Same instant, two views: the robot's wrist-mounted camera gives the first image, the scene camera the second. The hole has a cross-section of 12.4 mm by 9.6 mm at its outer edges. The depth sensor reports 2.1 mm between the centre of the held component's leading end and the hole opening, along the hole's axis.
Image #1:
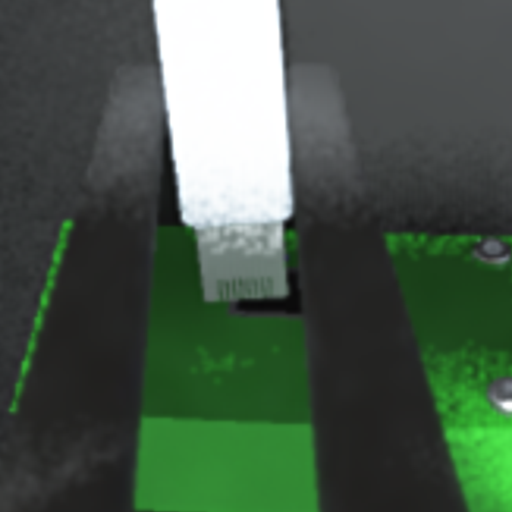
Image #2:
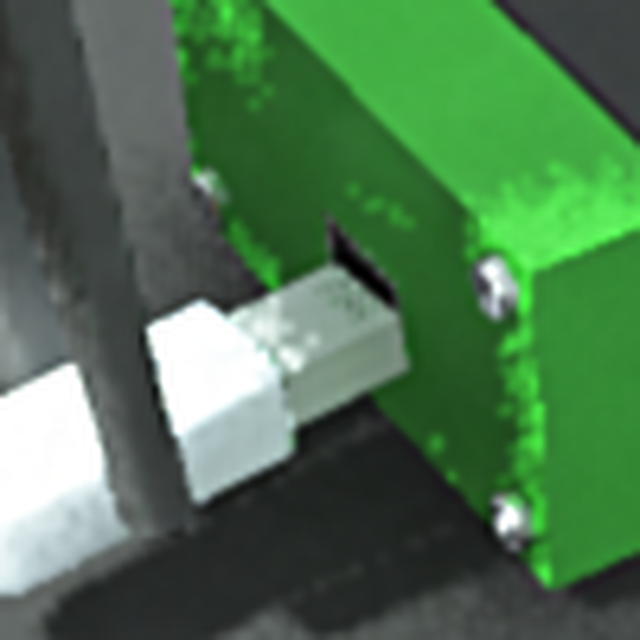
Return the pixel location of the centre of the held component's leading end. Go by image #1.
[246, 285]
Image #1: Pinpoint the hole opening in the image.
[279, 296]
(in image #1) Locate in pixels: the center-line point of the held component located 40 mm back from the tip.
[221, 40]
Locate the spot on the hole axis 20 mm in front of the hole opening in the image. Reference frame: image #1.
[282, 183]
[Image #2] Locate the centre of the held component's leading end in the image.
[371, 316]
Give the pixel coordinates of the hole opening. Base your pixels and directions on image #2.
[364, 284]
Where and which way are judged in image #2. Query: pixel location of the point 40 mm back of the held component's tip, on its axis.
[39, 483]
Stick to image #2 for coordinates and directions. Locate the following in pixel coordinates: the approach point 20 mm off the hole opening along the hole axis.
[193, 356]
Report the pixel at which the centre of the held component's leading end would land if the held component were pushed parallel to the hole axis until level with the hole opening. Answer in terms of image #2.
[389, 308]
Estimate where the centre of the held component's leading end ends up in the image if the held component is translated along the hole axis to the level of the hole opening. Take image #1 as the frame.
[245, 296]
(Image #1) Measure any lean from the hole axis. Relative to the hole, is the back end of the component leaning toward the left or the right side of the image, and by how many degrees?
Toward the left side, 5 degrees
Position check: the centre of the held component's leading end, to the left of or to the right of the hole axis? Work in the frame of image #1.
left
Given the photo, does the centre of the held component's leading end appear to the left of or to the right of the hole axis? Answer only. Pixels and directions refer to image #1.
left
